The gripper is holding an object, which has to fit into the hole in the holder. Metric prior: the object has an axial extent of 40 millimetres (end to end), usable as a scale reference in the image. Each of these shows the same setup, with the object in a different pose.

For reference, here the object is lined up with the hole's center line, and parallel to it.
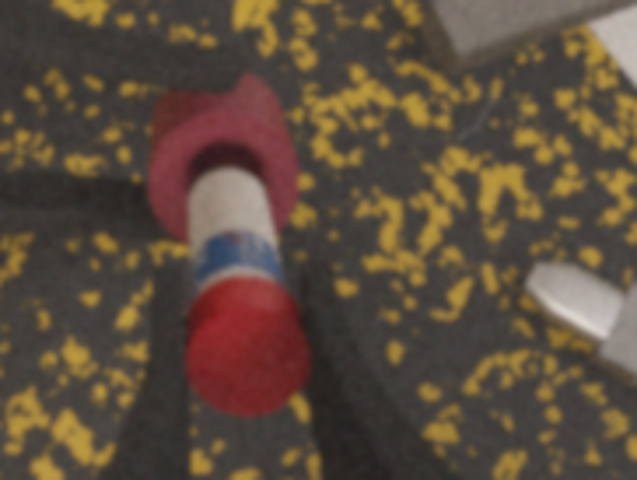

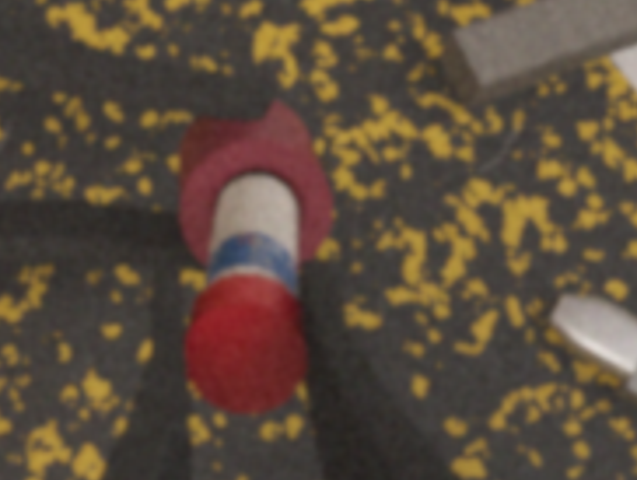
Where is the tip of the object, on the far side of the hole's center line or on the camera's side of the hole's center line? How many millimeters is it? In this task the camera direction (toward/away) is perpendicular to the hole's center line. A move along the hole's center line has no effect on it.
2.1 mm to the camera's side
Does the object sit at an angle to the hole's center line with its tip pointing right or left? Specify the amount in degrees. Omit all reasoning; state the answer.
6 deg right
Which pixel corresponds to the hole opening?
[256, 212]
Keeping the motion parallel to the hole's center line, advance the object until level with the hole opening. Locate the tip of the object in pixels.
[254, 198]

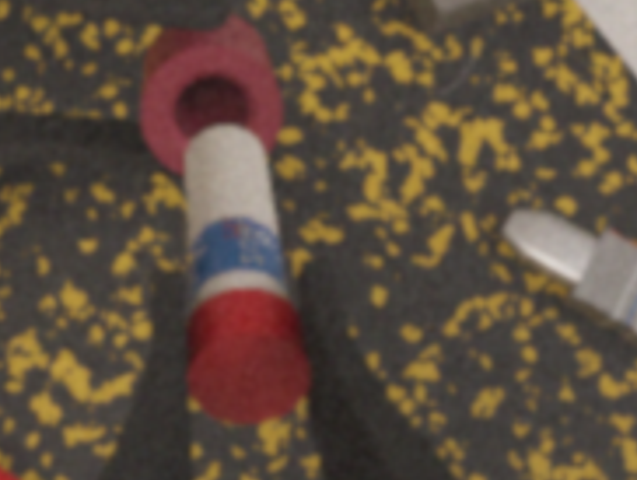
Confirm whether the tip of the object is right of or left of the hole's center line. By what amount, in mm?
0.9 mm right
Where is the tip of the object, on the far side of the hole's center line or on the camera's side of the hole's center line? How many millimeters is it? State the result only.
1.2 mm to the camera's side
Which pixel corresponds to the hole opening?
[211, 114]
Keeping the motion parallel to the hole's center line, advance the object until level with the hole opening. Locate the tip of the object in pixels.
[217, 105]
